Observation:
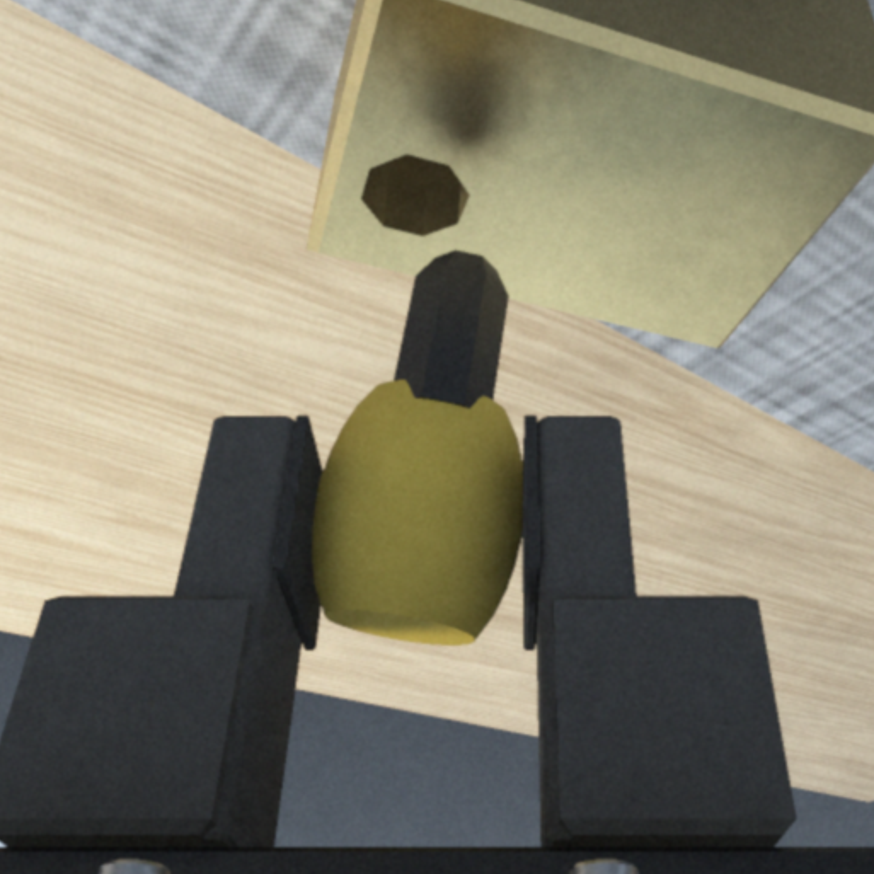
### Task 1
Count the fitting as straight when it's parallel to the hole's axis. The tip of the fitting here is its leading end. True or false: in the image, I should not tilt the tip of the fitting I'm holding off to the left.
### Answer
False

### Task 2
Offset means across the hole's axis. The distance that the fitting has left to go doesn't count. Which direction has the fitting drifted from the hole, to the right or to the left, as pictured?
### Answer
It has drifted to the right.

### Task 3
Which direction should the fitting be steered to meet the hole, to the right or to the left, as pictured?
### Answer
It should be steered to the left.

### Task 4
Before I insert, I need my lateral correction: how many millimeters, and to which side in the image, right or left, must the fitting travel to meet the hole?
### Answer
7.6 mm, left

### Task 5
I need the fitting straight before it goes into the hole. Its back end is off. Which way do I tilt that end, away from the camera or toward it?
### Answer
Toward the camera.

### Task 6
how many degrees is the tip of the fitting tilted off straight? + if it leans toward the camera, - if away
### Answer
+5.7°

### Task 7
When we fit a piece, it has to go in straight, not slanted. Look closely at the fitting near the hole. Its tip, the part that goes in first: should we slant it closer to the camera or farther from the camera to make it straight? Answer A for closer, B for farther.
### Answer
B
